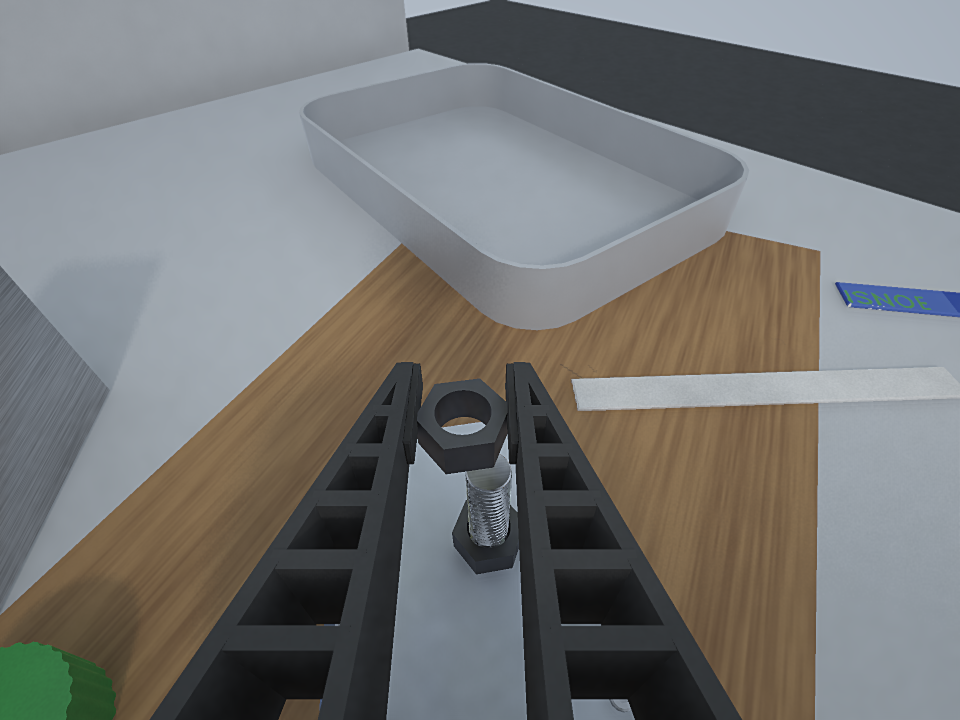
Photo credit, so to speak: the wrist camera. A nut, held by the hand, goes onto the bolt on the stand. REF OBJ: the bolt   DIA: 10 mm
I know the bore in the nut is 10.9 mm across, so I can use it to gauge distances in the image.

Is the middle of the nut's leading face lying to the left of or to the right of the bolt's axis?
Left

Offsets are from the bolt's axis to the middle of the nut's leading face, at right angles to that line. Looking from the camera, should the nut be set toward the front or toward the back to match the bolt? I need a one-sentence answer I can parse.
It should be set toward the front.

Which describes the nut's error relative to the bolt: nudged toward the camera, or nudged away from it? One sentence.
It's nudged away from the camera.
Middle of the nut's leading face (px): (464, 438)
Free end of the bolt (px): (488, 470)
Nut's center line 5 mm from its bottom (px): (463, 422)
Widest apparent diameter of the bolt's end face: 46 px
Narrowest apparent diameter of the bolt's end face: 40 px
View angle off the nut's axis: 36°
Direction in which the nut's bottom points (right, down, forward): [0.00, 0.71, 0.70]
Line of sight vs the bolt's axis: 31°
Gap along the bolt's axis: 7 mm
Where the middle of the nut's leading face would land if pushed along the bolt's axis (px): (465, 456)
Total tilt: 2°
